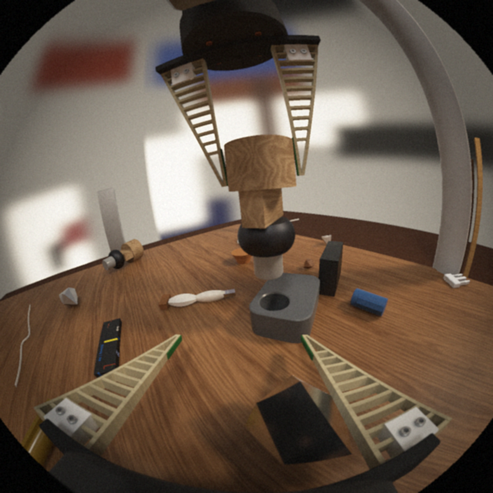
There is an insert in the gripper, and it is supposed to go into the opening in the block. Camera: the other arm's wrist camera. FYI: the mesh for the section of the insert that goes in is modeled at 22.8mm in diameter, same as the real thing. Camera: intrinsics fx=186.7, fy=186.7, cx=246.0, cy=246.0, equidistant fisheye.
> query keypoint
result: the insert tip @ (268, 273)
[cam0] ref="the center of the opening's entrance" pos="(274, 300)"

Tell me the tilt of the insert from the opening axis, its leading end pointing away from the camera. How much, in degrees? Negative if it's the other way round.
1
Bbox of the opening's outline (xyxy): [259, 292, 289, 310]
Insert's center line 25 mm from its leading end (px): (266, 243)
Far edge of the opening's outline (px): (273, 292)
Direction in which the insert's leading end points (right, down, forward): [0.10, 0.94, 0.33]
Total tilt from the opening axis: 1°
